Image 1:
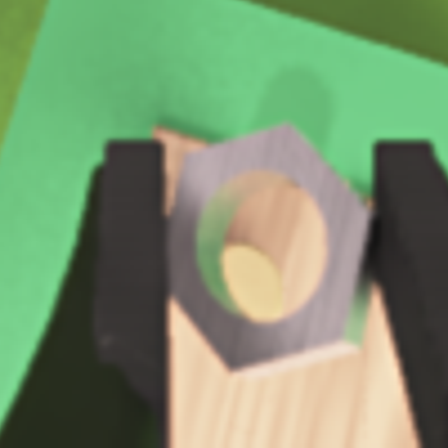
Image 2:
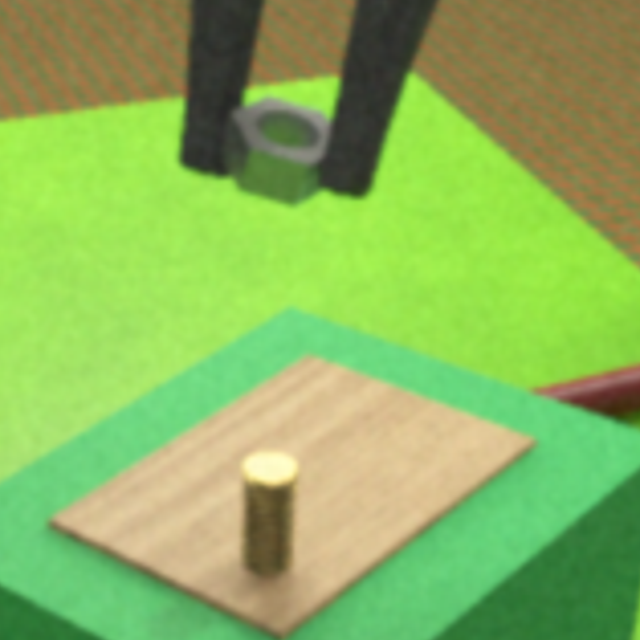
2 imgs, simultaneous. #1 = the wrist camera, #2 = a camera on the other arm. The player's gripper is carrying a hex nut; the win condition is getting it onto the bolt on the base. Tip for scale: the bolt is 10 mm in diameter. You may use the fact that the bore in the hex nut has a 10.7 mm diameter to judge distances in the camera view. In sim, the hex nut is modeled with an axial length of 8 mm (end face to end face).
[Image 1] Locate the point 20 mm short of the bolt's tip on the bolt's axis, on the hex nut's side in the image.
[252, 290]

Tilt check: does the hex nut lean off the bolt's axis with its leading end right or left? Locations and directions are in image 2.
left

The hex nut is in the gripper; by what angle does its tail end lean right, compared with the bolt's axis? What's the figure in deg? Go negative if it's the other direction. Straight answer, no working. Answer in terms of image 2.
14

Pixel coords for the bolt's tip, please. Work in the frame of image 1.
[241, 291]

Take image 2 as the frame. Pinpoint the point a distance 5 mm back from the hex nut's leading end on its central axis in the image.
[282, 147]

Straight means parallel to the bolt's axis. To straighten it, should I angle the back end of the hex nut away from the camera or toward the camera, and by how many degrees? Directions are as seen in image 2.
Away from the camera, 10 degrees

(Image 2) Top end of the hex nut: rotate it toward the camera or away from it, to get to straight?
Away

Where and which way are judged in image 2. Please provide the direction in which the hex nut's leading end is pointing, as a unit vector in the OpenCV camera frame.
[-0.16, 0.68, 0.71]

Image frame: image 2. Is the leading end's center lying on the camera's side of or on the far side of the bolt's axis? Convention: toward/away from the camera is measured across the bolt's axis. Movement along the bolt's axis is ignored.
camera's side

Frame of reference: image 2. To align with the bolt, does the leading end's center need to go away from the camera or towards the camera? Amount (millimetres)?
away, 2.1 mm

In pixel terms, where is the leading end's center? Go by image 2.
[273, 173]

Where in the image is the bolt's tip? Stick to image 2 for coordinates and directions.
[270, 466]

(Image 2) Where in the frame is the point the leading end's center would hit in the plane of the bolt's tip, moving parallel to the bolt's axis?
[262, 473]

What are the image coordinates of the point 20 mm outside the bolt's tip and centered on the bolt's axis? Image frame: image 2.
[274, 369]

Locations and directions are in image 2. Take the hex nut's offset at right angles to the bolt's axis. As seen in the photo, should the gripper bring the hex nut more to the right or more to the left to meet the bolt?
It should bring it more to the right.

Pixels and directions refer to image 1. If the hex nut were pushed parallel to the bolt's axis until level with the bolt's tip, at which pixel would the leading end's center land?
[246, 267]

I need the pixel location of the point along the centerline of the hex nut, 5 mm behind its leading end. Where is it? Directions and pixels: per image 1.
[270, 249]

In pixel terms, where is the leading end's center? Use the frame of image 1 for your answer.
[283, 256]
